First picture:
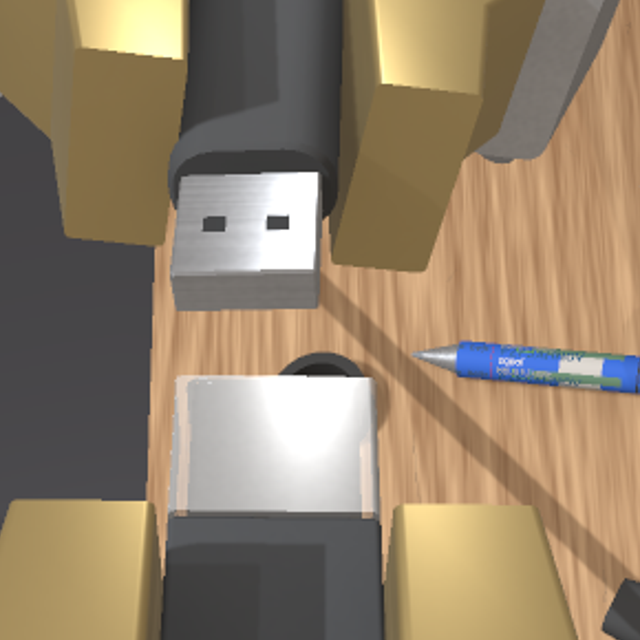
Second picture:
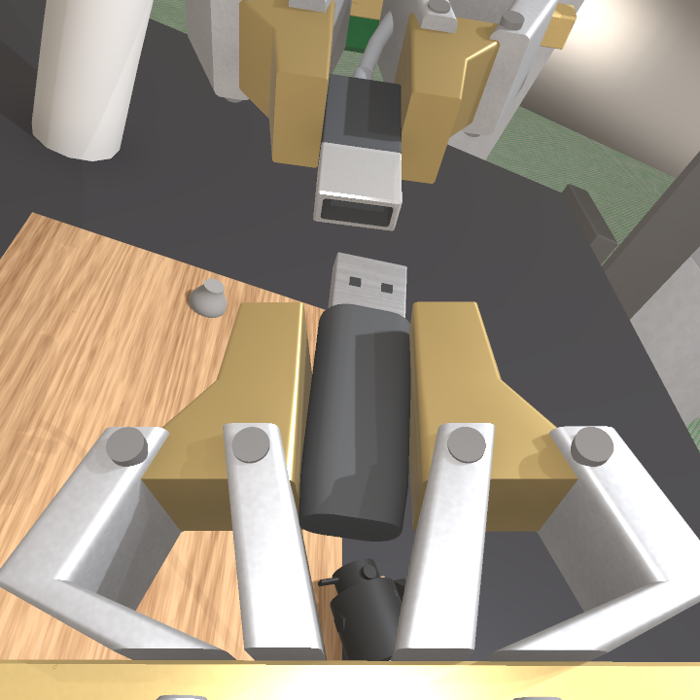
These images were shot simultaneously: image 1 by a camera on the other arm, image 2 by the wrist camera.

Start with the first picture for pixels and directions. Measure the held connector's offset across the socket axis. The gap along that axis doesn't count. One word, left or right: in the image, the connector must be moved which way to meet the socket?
right
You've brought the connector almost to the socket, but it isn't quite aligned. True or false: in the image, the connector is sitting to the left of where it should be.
True
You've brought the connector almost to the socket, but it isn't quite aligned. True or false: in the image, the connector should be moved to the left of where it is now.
False
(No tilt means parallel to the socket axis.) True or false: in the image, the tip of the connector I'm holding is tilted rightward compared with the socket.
False
